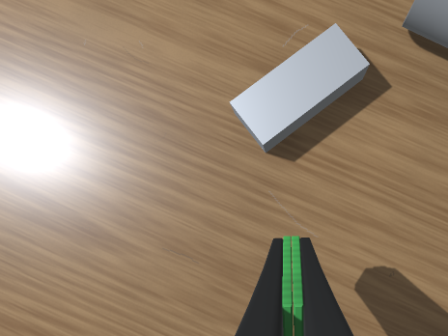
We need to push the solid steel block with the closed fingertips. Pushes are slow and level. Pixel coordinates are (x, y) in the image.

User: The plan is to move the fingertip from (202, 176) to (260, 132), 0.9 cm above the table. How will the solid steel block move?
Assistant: It slides along with almost no turn.
